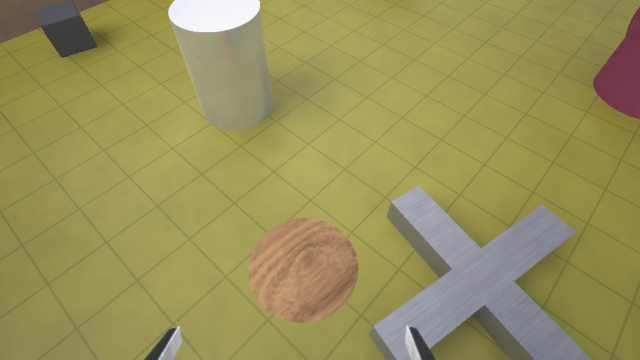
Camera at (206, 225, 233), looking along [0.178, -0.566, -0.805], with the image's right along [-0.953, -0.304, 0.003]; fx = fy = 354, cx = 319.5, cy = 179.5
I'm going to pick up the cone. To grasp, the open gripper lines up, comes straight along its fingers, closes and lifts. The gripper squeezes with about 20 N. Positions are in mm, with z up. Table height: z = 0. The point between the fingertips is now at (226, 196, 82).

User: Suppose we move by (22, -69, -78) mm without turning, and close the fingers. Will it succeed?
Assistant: No
